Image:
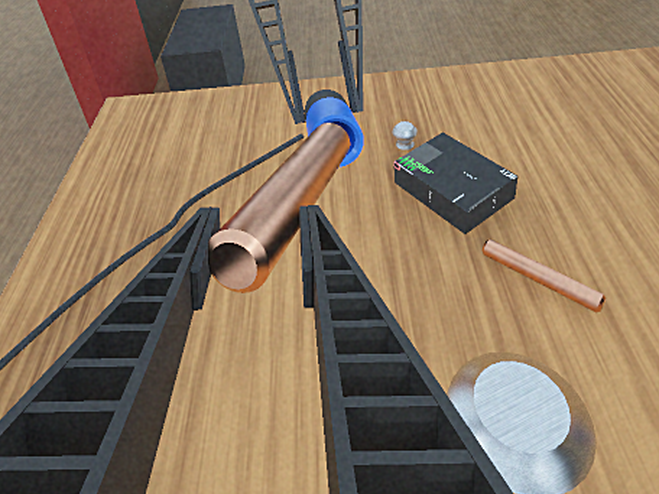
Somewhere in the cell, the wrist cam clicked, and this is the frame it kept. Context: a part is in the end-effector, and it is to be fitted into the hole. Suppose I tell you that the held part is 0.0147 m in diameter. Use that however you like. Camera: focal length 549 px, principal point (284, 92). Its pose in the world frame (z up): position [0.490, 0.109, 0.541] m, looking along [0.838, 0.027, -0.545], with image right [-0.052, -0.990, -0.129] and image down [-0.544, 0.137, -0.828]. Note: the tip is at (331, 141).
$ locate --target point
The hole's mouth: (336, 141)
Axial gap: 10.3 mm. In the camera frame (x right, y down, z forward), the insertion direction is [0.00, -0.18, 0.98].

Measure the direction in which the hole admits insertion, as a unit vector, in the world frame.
[0.92, 0.00, -0.39]
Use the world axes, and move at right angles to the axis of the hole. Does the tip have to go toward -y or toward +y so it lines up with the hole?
-y
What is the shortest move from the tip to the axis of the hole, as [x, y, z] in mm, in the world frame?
[-1.3, -2.4, -3.0]
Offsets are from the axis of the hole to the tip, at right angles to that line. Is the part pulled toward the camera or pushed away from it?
pulled
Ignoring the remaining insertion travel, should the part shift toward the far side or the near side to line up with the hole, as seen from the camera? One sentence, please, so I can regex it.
It should shift toward the far side.
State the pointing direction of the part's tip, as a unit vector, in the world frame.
[0.87, -0.30, -0.38]
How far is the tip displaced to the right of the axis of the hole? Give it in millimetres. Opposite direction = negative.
-2
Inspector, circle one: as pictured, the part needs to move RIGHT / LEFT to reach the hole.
Right
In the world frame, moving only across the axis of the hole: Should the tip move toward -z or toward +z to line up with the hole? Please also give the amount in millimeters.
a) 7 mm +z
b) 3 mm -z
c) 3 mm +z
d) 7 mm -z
b
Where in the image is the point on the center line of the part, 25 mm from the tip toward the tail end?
(314, 163)
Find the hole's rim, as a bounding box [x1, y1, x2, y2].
[317, 122, 355, 159]
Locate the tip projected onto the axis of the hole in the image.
(338, 148)
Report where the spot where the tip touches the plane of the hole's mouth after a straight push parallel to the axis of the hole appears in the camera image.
(329, 133)
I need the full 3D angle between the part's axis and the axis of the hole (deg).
18
